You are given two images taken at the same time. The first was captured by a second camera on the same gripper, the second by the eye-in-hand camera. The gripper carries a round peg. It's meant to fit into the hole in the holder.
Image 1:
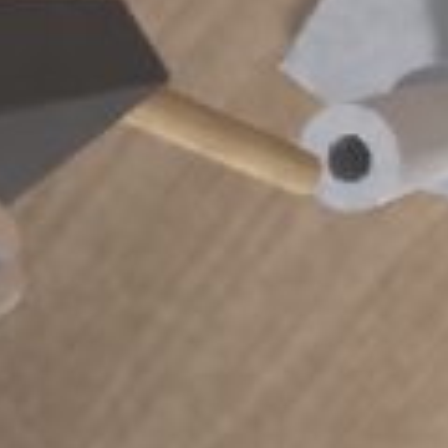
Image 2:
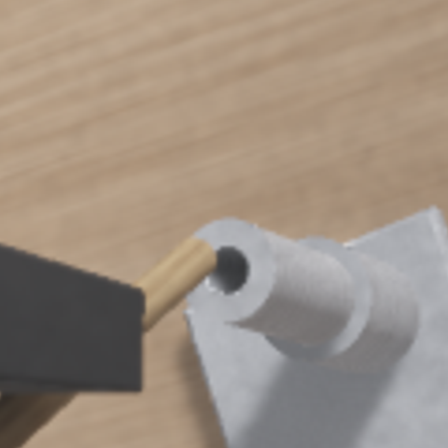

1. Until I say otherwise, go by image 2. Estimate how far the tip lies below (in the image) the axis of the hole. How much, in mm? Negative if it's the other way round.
-0.2

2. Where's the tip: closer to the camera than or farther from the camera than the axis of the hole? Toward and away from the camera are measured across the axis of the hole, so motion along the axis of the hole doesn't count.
closer

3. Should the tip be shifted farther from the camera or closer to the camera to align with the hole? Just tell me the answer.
farther

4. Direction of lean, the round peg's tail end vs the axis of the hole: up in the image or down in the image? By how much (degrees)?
down, 25°

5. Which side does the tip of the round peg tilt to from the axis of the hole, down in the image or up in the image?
up
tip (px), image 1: [304, 173]
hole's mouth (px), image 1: [348, 157]
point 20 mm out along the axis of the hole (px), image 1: [269, 182]
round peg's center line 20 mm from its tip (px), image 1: [177, 118]
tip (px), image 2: [196, 258]
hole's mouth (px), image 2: [226, 270]
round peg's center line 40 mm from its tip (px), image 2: [27, 406]
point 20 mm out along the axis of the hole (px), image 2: [153, 245]
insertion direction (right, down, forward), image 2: [0.38, 0.01, 0.93]
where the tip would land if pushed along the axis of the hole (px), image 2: [232, 270]
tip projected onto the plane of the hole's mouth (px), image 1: [343, 161]
